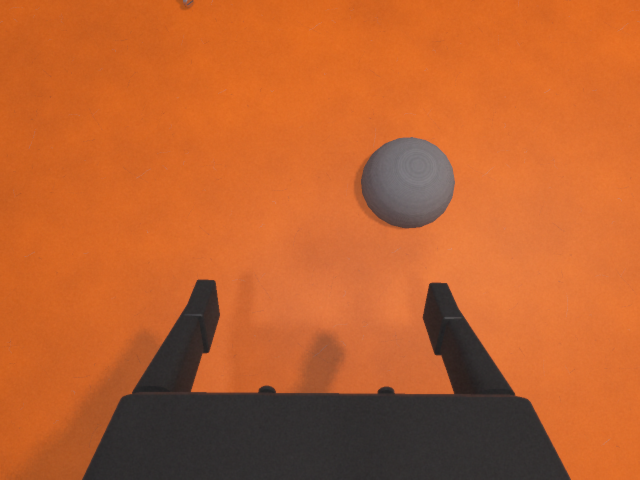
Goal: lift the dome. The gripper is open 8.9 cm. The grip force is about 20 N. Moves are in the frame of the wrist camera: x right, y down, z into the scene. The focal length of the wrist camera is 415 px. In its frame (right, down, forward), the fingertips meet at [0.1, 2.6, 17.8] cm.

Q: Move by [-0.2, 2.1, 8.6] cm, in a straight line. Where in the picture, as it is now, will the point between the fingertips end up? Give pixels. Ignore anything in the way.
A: [318, 313]

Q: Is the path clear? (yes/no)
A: no
